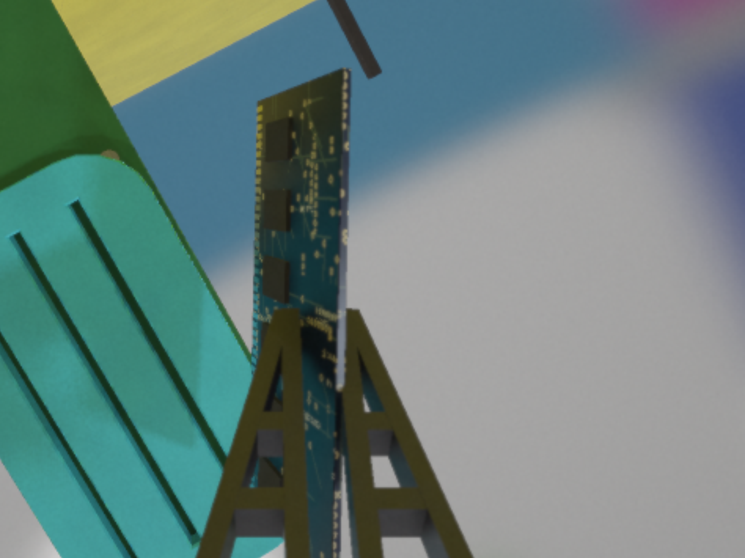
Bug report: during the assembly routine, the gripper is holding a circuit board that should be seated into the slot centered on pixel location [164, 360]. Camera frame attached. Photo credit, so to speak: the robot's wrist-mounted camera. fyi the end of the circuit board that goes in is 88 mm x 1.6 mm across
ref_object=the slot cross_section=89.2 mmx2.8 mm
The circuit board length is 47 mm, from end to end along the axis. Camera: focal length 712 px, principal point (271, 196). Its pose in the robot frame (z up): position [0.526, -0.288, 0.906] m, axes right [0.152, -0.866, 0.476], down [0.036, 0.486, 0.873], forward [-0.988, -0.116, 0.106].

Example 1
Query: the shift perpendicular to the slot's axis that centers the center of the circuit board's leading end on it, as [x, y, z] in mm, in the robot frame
[-0.2, 27.0, 6.2]

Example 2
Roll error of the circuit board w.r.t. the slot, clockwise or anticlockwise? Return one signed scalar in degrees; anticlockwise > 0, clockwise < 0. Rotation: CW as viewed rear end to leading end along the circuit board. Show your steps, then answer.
Across its leading end, its midline runs from (252, 480) to (260, 111)
Matched to the slot, that would run from (338, 446) to (166, 132)
So it's rolled about 31° clockwise
Final answer: -31

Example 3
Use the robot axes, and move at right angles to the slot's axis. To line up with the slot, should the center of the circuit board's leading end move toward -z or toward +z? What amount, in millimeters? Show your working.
Move to the right ≈ -20.7 mm, along [0.01, -0.88, 0.48]
Move toward the bottom of the picture ≈ 18.4 mm, along [0.00, 0.48, 0.88]
z: -20.7 × 0.48 + 18.4 × 0.88 = 6.3 mm
Final answer: +z, 6.3 mm

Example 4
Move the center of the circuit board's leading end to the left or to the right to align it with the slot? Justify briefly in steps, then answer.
Leading end at (256, 296), slot at (164, 360)
Gap along the axis ≈ 16.5 mm
Pushed straight in, it lands at (247, 284)
Its miss has a component of 83.9 px to the right
Scale that way ≈ 4.05 px/mm
Offset = 83.9 / 4.05 = 20.7 mm
Final answer: left

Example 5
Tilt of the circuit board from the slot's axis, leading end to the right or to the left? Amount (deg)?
left, 10 degrees

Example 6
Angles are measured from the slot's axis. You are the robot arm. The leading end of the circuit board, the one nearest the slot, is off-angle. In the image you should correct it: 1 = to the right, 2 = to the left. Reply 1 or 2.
1

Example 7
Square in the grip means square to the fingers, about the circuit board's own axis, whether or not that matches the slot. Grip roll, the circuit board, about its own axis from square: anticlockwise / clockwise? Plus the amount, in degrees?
clockwise, 1 degree

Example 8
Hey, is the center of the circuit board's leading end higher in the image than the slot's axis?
yes

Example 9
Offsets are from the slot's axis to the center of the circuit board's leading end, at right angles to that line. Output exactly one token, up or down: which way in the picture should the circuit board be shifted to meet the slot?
down

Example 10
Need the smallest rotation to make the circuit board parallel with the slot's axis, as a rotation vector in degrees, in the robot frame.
[0, 3, 10]

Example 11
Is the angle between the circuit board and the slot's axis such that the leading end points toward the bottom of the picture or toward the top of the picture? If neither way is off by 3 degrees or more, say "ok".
ok
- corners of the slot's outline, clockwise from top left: (69, 208), (79, 203), (254, 504), (244, 510)
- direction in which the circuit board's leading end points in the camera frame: [-0.32, -0.01, 0.95]
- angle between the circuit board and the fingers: 40 degrees
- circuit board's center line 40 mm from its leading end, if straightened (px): (285, 337)
